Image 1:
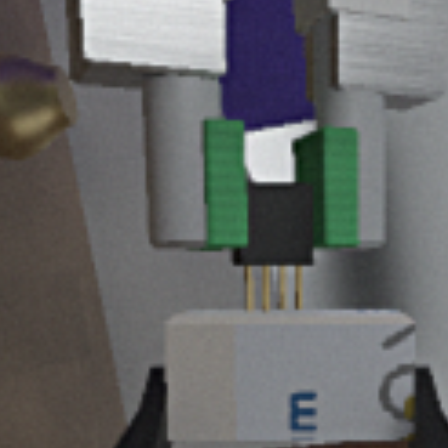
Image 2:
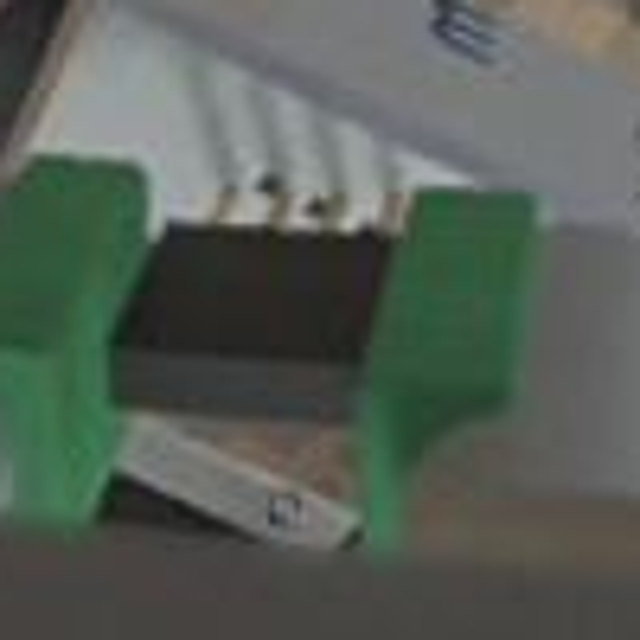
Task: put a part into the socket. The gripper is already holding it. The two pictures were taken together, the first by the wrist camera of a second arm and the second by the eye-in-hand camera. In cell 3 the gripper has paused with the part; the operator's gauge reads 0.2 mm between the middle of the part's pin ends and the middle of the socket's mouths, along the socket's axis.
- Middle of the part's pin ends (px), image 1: [274, 310]
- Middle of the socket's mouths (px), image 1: [287, 311]
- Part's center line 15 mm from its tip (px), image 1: [272, 230]
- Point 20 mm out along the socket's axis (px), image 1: [287, 203]
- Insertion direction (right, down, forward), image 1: [0.00, 0.99, 0.17]
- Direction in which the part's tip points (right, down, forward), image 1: [0.02, 0.99, 0.13]
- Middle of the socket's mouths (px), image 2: [342, 220]
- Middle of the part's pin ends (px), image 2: [313, 196]
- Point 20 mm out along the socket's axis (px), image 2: [290, 395]
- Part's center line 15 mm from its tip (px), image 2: [270, 311]
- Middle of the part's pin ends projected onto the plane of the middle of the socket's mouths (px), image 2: [313, 194]
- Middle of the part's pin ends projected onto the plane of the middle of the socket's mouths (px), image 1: [274, 311]
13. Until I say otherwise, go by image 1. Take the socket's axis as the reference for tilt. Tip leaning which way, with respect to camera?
Toward the camera.
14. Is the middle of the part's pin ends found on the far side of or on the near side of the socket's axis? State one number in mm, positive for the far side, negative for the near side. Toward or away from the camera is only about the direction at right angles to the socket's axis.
1
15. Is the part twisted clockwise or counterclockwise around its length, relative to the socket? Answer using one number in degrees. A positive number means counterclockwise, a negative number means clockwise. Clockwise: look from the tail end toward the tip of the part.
26.3
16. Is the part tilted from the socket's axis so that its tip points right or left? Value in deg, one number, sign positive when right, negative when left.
1.3
